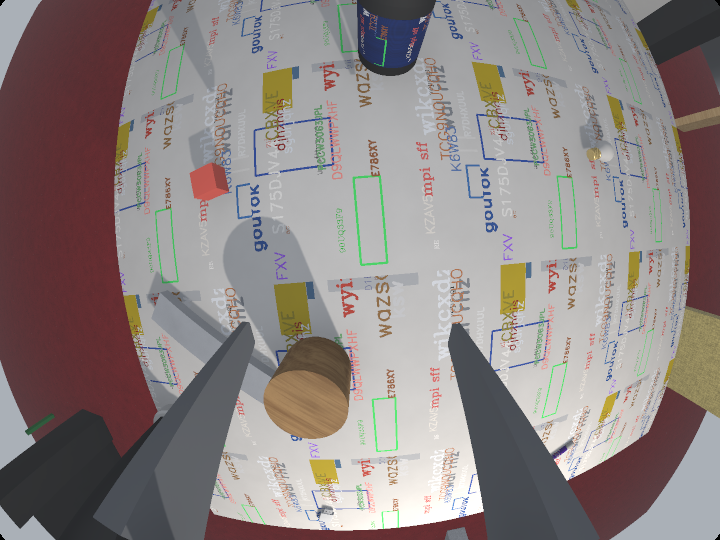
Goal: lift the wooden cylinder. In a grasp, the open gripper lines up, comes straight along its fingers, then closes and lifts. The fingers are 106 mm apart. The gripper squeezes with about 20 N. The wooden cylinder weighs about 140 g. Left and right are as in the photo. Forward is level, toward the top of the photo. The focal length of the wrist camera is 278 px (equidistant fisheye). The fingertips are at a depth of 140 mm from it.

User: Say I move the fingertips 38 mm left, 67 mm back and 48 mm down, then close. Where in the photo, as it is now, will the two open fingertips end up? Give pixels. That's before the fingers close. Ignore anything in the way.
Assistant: [241, 386] and [373, 394]

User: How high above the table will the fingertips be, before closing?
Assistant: 63 mm

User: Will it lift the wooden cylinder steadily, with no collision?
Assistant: Yes.

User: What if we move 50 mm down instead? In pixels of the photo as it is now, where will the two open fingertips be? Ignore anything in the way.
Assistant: [278, 308] and [428, 308]

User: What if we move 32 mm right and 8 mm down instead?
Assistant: [312, 329] and [496, 325]
